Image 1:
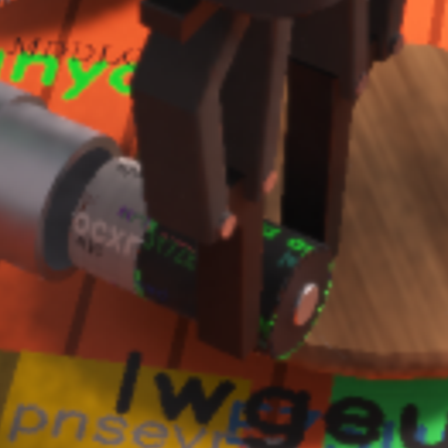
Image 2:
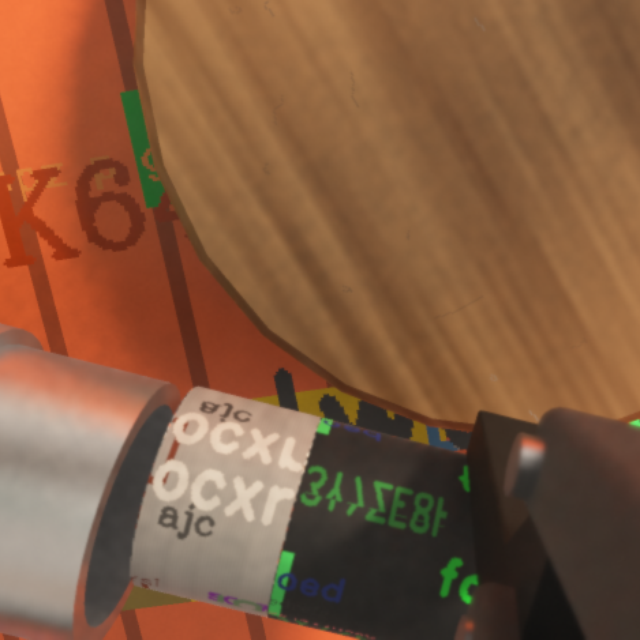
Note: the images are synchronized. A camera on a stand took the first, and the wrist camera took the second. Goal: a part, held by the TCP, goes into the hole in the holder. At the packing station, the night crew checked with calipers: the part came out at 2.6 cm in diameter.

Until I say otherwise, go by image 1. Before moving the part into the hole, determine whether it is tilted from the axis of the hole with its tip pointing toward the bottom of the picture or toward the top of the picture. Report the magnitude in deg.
1° up
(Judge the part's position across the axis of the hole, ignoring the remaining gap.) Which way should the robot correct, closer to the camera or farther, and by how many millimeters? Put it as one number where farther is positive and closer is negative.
-4 mm
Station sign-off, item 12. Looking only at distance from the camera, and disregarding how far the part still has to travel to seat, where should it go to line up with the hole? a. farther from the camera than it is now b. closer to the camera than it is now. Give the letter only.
b
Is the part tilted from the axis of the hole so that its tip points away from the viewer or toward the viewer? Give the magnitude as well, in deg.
0°
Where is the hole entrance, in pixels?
x=79, y=208
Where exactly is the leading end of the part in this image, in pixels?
x=101, y=211
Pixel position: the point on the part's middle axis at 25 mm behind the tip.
x=199, y=256
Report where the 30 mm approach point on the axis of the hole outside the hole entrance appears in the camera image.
x=198, y=260
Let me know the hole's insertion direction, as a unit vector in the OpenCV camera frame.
[-0.79, -0.31, 0.53]
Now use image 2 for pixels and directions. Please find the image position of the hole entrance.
x=133, y=512
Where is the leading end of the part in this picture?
x=167, y=483
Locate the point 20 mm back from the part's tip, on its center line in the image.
x=317, y=520
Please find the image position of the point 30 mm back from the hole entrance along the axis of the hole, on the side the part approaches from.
x=362, y=569
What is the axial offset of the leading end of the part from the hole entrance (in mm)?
3
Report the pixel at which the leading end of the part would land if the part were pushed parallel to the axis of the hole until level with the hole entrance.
x=145, y=477
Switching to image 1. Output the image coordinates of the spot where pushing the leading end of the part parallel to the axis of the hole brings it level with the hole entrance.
x=89, y=207
